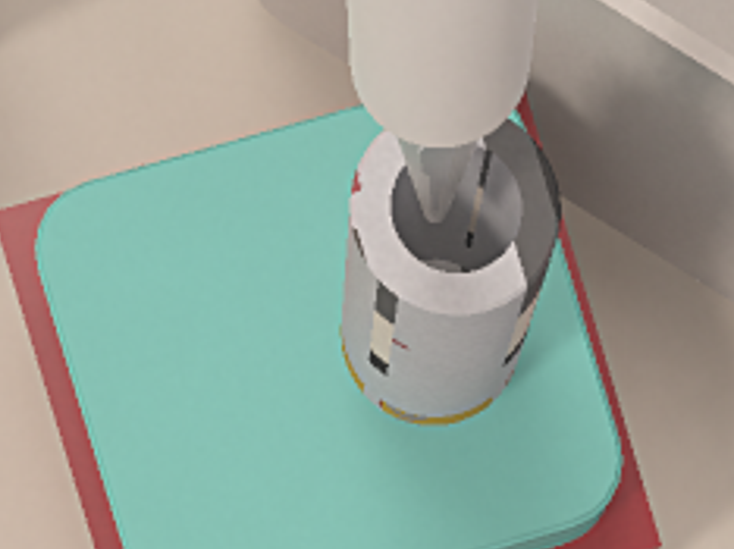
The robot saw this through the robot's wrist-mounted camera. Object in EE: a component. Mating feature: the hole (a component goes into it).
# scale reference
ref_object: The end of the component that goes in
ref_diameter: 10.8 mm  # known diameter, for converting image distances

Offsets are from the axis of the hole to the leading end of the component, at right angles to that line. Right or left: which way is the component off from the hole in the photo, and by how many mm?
Left, 2 mm
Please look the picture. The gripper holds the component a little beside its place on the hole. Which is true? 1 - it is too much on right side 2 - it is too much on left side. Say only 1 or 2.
2
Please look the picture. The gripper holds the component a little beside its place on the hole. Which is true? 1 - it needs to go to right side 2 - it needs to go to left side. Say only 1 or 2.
1
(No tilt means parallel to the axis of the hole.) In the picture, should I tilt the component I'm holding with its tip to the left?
Yes
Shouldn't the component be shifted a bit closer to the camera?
No
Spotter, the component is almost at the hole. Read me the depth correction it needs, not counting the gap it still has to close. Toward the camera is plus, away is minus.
-1 mm
